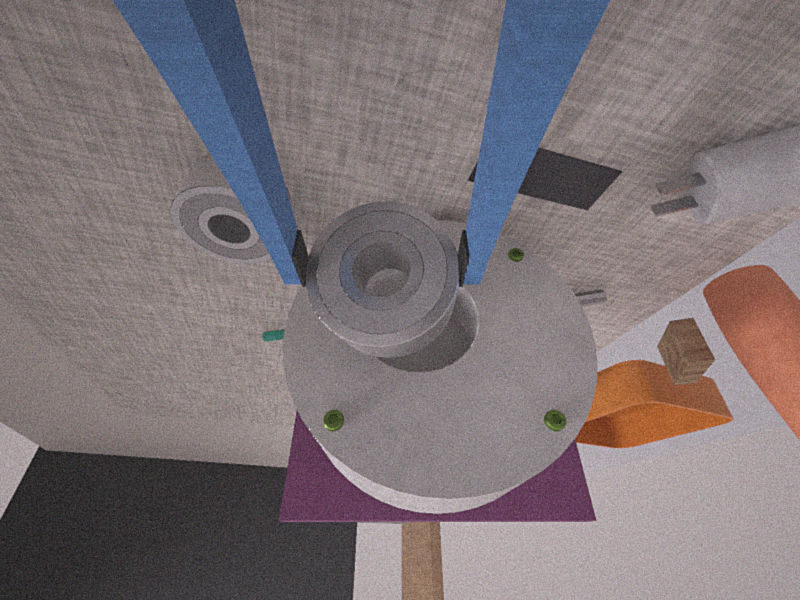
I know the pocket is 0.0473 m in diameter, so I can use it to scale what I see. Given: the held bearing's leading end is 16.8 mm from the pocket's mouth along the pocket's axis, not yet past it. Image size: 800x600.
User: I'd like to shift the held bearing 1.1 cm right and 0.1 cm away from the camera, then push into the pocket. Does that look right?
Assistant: Not yet. Tilt the held bearing's tail end 4.7° right and 18.2° away from the camera, pivoting on its leading end. Then make that move, and slide it straight in.
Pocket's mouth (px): (417, 315)
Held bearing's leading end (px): (389, 292)
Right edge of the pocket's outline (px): (477, 316)
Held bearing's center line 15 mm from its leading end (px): (384, 277)
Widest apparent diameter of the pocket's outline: 120 px
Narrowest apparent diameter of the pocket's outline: 101 px
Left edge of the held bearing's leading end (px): (325, 292)
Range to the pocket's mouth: 14.7 cm
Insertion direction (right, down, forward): [0.00, 0.57, 0.82]
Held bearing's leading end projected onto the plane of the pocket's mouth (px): (390, 317)
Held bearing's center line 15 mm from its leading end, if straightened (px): (388, 264)
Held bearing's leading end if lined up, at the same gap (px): (419, 290)
